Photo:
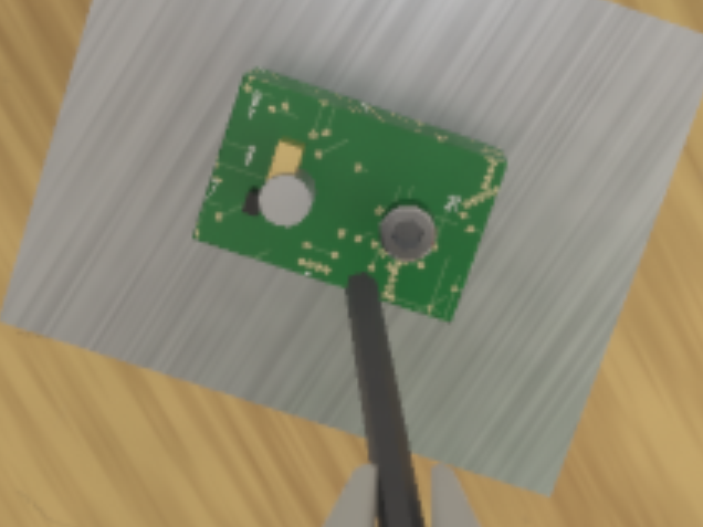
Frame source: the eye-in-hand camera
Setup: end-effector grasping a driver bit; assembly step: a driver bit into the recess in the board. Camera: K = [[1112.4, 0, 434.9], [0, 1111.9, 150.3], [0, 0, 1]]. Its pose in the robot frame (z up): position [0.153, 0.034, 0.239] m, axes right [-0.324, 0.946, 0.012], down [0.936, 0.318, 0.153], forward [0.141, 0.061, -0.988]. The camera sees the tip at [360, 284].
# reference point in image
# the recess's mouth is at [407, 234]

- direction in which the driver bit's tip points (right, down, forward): [-0.14, -0.36, 0.92]
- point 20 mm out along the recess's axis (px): [405, 272]
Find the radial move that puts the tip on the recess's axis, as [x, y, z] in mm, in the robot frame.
[-6.0, 4.3, 0.0]
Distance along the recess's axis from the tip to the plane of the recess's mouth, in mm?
Can't tell exactly when looking along the axis: probably 4 to 20 mm. A look from the side would help.
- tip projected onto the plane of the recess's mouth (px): [364, 264]
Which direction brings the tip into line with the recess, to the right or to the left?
right
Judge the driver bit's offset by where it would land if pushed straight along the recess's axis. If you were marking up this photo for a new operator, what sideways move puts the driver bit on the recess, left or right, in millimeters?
Right, 6.0 mm
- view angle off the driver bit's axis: 28°
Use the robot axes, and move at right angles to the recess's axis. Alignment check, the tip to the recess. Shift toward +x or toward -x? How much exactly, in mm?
-x, 6.0 mm
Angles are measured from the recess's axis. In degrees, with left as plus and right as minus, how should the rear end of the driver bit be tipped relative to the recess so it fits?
+7°
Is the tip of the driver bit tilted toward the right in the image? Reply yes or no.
no
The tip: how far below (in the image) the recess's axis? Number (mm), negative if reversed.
+4.2
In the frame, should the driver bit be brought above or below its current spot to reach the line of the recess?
Above
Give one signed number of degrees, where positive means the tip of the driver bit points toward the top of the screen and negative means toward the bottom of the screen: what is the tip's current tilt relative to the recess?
12
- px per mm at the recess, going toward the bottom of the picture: 7.0
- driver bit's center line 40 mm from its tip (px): [393, 476]
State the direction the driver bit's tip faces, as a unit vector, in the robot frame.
[-0.16, -0.19, -0.97]
